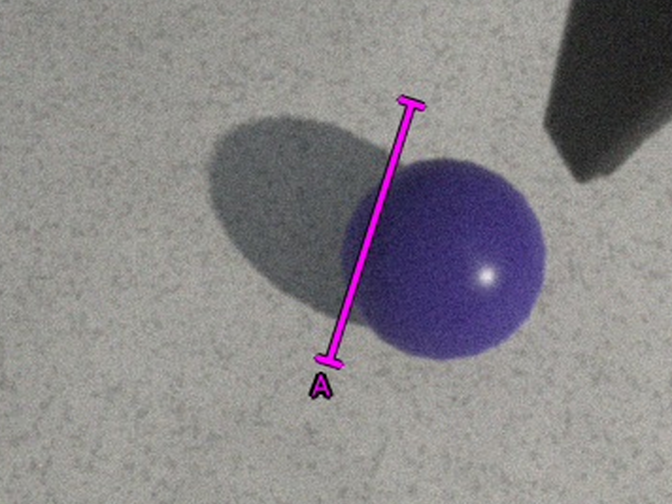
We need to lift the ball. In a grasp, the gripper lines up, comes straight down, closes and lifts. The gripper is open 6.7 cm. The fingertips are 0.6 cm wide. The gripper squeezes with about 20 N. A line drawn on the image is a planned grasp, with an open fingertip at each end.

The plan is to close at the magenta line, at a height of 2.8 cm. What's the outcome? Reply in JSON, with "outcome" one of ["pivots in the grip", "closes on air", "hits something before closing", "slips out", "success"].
{"outcome": "slips out"}
